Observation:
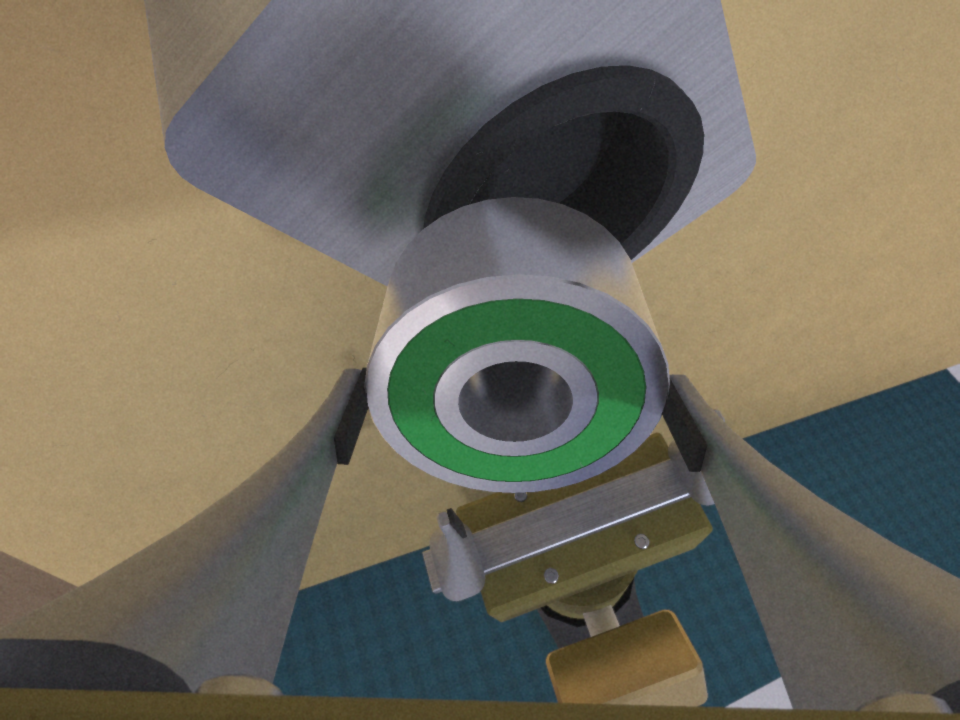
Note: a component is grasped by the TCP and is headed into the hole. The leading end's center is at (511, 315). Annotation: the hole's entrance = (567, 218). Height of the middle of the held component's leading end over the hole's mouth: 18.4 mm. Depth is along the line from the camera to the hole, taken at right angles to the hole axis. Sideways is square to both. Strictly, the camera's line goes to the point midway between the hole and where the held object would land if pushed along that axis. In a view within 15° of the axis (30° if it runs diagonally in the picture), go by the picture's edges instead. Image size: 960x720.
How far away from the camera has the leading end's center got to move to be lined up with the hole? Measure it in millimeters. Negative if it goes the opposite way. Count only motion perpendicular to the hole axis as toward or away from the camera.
9

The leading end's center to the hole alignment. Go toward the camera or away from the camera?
Away

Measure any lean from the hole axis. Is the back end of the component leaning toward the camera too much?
Yes

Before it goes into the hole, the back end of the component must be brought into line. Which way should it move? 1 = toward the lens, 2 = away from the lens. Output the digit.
2

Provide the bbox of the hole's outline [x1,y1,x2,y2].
[461, 116, 670, 292]

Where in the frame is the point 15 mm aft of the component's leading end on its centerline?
(513, 372)

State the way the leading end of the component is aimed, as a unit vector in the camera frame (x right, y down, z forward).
[0.02, -0.65, 0.76]

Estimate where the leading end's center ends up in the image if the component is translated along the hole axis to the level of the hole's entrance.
(475, 241)

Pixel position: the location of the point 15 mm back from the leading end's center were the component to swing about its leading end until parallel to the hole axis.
(546, 385)

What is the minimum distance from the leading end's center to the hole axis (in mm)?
20
